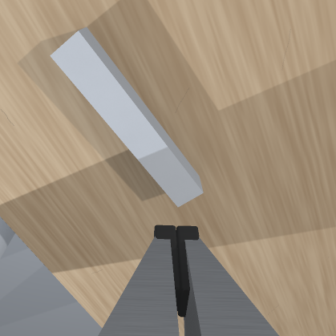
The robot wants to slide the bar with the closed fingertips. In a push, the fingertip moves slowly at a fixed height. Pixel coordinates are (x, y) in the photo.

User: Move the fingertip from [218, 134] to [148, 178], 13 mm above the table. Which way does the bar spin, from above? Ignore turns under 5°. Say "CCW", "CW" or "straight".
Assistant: CW
